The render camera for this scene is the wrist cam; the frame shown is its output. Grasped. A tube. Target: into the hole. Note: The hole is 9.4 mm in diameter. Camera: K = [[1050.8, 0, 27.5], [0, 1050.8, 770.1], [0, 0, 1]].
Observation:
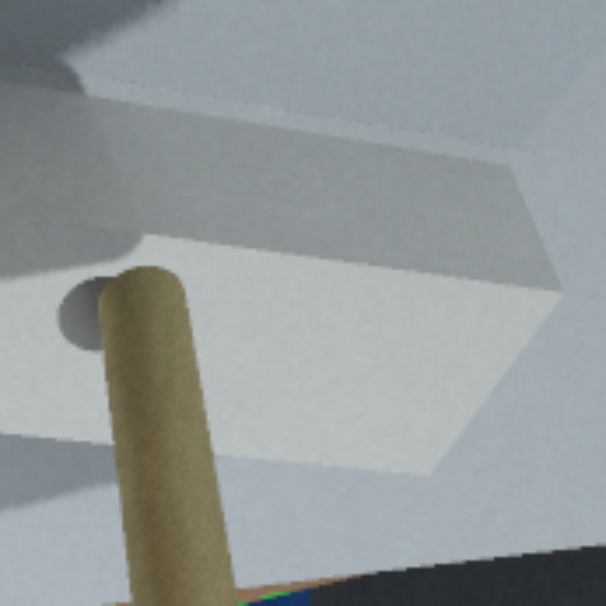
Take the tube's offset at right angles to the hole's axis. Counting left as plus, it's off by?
-4 mm
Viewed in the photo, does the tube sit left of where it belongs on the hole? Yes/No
No
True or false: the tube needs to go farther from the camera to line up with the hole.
True
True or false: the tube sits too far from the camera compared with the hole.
False
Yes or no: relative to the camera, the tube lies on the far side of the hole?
No
